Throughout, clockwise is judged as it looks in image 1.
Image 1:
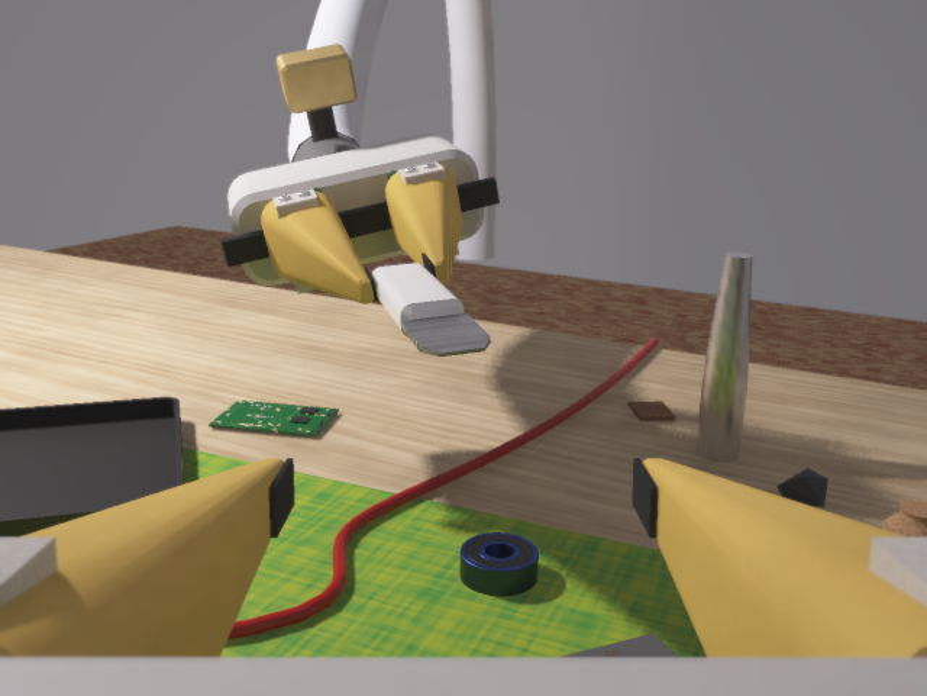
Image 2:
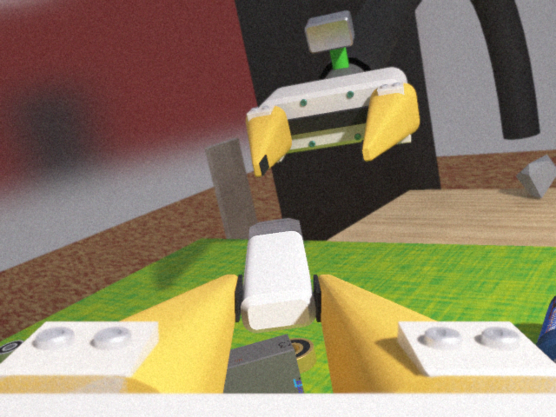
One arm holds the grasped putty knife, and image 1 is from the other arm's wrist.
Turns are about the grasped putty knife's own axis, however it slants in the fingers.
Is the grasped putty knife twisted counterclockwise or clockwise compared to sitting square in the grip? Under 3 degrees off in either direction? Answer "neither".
Clockwise
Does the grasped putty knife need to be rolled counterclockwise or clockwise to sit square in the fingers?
Counterclockwise
